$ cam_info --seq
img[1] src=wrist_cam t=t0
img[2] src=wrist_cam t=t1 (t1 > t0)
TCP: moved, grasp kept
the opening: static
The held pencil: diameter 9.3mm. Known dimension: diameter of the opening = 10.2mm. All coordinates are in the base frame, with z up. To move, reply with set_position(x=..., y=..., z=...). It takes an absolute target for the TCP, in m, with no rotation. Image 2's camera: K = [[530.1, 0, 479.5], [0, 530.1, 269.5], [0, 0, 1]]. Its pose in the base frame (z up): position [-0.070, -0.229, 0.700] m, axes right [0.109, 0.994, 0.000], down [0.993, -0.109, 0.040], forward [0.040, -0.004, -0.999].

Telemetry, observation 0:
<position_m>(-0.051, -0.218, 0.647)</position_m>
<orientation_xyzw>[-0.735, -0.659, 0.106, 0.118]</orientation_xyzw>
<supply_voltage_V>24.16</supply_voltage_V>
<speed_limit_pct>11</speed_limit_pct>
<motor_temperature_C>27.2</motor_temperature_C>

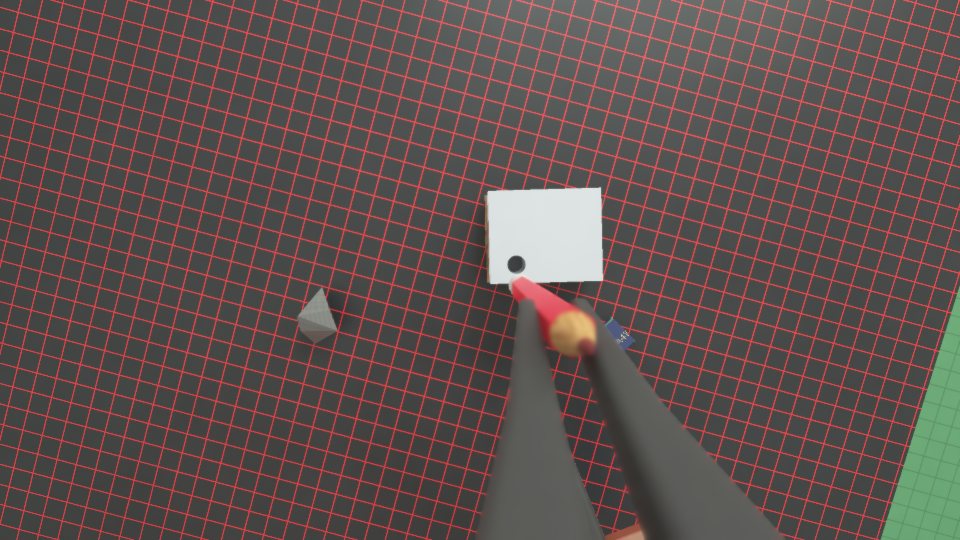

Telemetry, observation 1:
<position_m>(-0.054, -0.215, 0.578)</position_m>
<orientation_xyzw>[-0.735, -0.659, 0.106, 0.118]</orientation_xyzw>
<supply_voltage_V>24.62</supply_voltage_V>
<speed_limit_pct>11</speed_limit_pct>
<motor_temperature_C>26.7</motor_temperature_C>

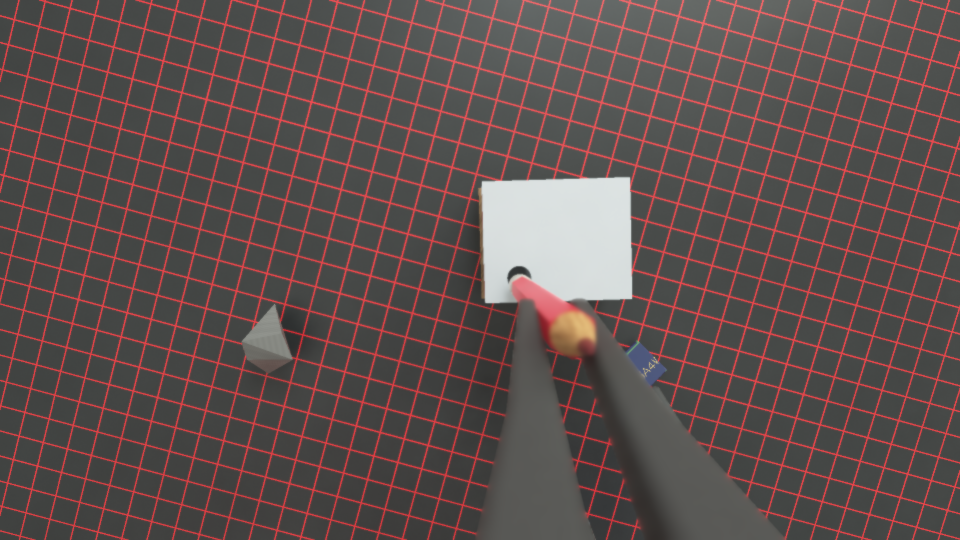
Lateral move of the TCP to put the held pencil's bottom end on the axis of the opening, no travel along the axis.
set_position(x=-0.057, y=-0.215, z=0.578)
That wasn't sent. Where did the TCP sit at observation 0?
(-0.051, -0.218, 0.647)
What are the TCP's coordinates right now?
(-0.054, -0.215, 0.578)
